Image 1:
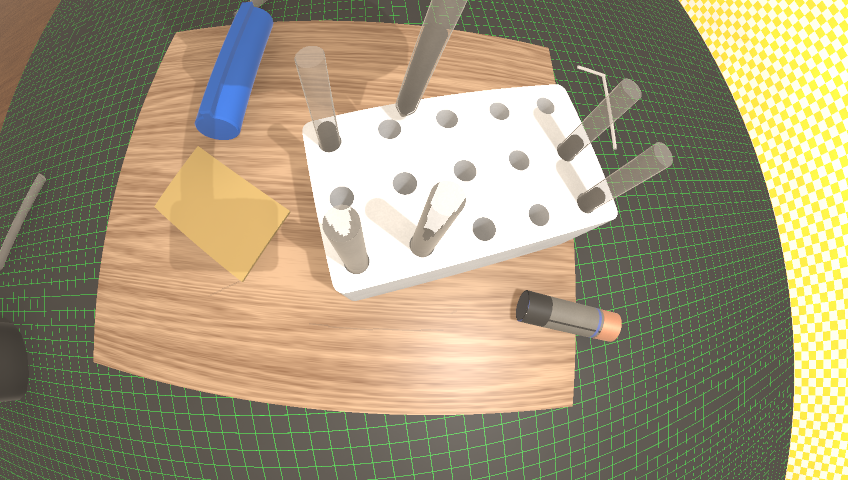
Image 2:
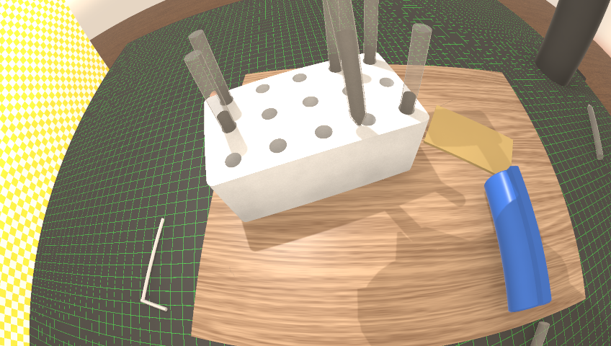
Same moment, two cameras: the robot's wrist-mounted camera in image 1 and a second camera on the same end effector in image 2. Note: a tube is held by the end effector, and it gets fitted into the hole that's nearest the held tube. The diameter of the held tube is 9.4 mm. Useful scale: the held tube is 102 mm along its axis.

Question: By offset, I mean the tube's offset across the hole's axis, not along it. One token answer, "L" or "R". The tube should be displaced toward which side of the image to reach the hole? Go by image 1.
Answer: L
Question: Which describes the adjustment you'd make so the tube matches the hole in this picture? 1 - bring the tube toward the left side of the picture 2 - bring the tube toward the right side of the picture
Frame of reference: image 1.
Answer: 1
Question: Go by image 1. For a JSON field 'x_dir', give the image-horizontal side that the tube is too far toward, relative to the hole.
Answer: right
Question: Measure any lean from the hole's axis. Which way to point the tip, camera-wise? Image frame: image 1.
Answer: Toward the camera.
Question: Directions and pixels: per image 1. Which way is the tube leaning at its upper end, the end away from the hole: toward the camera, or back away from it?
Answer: Toward the camera
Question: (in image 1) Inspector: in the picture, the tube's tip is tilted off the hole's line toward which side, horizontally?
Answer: Left
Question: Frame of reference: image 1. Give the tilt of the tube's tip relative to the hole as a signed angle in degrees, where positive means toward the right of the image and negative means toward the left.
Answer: -6.8°
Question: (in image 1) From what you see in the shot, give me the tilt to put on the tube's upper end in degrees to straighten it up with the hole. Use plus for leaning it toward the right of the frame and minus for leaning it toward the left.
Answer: -6.8°
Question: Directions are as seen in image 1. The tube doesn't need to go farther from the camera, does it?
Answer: No, it doesn't.
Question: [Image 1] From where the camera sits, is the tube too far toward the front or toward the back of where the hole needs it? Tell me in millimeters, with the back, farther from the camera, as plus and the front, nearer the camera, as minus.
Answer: +7 mm
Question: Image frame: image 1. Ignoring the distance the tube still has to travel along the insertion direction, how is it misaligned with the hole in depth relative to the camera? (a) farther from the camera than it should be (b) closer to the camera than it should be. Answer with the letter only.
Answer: a
